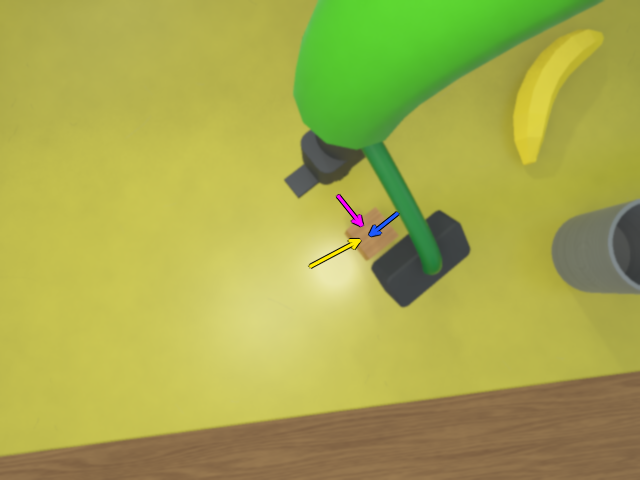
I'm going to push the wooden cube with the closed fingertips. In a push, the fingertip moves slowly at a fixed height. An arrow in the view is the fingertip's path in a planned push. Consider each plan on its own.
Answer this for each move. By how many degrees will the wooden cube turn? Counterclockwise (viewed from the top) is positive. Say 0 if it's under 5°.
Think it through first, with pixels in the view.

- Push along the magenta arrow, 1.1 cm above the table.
Center of mass: [370, 234]
Path: [338, 196] to [361, 224]
The line of the push goes through the center of mass.
That leaves almost no lever to turn it.
Answer: 0

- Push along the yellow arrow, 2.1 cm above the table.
Center of mass: [370, 234]
Path: [310, 266] to [358, 240]
The line of the push goes through the center of mass.
That leaves almost no lever to turn it.
Answer: 0
